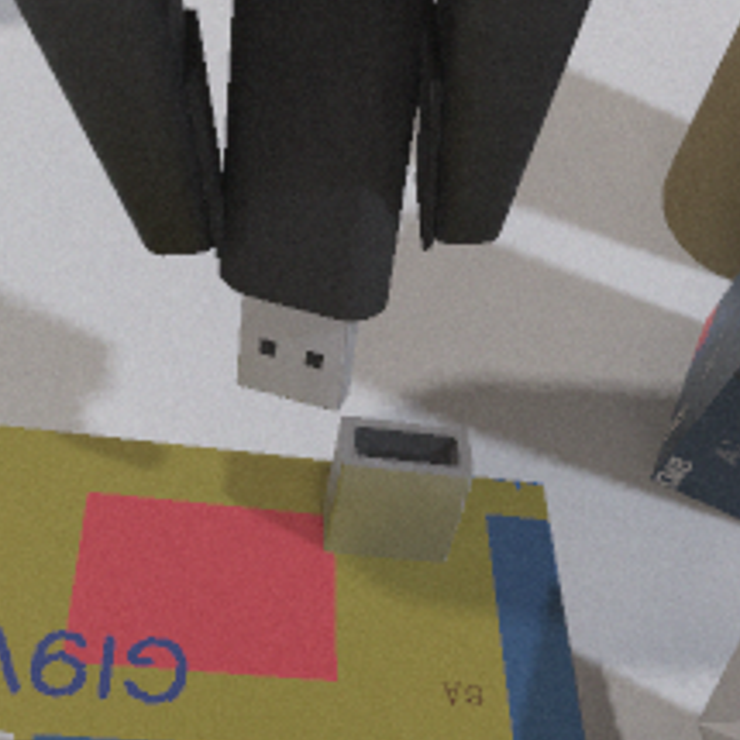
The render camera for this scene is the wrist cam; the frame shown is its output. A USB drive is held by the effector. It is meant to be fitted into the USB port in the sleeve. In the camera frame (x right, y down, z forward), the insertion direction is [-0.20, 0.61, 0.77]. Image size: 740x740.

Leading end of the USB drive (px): [292, 390]
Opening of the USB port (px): [407, 446]
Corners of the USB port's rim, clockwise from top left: [354, 425], [456, 437], [460, 467], [355, 456]
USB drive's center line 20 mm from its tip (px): [310, 218]
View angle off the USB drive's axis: 59.9°

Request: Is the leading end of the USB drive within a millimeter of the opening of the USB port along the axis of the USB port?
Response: No
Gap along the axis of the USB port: 8 mm
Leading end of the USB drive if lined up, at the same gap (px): [420, 397]
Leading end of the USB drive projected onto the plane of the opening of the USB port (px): [284, 441]
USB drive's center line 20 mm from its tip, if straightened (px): [316, 237]

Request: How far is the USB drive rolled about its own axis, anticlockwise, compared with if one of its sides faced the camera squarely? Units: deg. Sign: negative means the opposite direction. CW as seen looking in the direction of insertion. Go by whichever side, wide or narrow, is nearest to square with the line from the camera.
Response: -15.5

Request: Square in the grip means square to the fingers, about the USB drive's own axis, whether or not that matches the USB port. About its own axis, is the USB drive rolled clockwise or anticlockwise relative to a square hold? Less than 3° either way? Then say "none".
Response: Clockwise

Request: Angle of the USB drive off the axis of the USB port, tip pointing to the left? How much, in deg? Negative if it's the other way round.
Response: -3.3

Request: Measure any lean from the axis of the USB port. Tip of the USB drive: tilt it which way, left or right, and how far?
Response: 3.3° to the left

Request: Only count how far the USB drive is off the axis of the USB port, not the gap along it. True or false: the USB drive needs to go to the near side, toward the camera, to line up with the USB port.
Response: False

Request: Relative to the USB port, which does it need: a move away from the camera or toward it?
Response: away

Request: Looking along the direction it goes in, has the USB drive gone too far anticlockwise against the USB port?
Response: No

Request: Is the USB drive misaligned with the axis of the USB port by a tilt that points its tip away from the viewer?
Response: No

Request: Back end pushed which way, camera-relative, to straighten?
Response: Toward the camera.
